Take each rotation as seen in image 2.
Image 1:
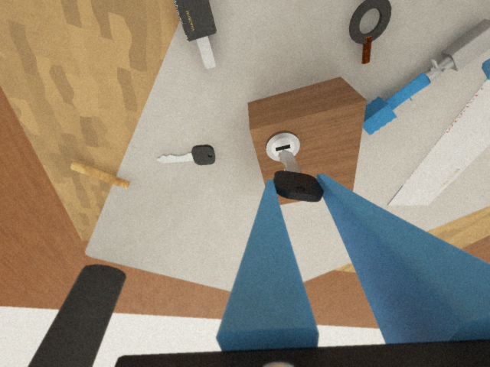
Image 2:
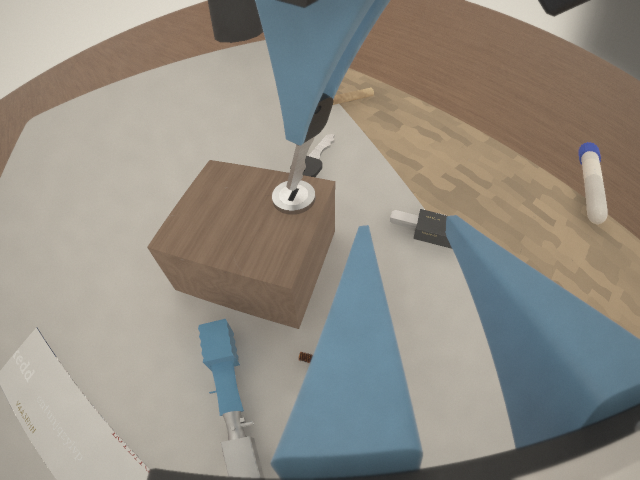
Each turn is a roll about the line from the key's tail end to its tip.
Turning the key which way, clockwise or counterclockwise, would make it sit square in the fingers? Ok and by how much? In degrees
counterclockwise, 16°
